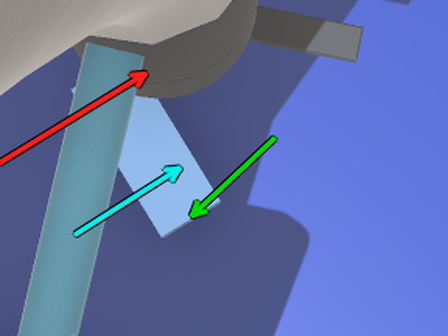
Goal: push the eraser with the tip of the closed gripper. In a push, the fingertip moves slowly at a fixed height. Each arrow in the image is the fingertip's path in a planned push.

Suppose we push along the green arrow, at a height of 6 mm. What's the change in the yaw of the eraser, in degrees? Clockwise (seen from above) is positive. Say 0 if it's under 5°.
29
